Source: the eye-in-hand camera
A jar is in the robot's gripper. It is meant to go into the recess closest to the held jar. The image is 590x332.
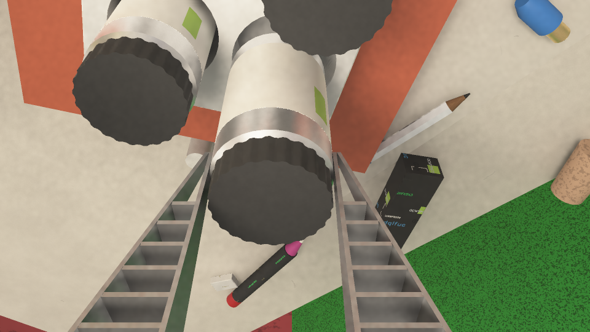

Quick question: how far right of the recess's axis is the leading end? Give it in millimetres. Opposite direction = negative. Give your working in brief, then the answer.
Leading end at (277, 75), recess at (284, 63)
Gap along the axis ≈ 11.7 mm
Pushed straight in, it lands at (278, 62)
Its miss has a component of 6.0 px left
Scale that way ≈ 1.97 px/mm
Offset = 6.0 / 1.97 = 3.0 mm
Final answer: -3.0
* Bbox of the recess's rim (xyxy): [232, 13, 336, 105]
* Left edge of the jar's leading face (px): (234, 72)
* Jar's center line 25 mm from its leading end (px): (276, 104)
